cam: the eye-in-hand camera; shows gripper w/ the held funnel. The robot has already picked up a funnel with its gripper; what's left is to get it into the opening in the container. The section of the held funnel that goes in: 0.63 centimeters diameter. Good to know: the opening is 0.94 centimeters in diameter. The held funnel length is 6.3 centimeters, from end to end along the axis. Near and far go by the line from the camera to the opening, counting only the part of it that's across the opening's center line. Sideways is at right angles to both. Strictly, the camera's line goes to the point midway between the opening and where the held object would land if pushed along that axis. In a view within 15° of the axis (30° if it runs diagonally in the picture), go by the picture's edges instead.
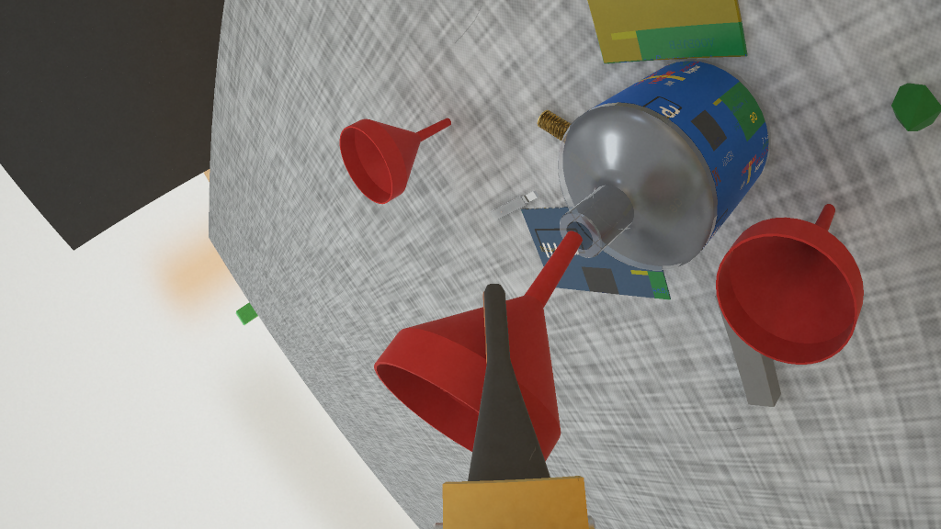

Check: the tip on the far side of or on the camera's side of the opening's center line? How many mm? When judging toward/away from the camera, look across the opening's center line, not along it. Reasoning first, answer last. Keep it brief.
Tip at (574, 237), opening at (579, 235)
Gap along the axis ≈ 1.6 mm
Pushed straight in, it lands at (577, 234)
Its miss has a component of 0.6 px away from the camera
Scale that way ≈ 2.25 px/mm
Offset = 0.6 / 2.25 = 0.3 mm
So: Far side, 0.3 mm
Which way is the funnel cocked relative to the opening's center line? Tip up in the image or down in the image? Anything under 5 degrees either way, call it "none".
Up
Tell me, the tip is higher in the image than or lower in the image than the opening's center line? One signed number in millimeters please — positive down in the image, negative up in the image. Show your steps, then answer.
Tip at (574, 237), opening at (579, 235)
Gap along the axis ≈ 1.6 mm
Pushed straight in, it lands at (577, 234)
Its miss has a component of 2.0 px up in the image
Scale that way ≈ 3.44 px/mm
Offset = 2.0 / 3.44 = 0.6 mm
So: -0.6
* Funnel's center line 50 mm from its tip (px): (483, 378)
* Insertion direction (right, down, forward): [0.70, -0.52, 0.49]
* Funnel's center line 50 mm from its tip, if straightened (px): (450, 339)
